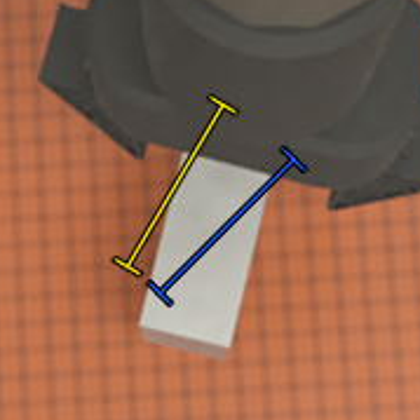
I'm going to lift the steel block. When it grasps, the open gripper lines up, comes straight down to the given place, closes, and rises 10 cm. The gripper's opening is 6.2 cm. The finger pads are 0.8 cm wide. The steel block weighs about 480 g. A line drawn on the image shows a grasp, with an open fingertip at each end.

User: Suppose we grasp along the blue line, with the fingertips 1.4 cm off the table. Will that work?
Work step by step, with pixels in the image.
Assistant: Open fingertips: (159, 293) and (293, 159)
Way in: a finger hits the steel block at (149, 286).
Answer: No.
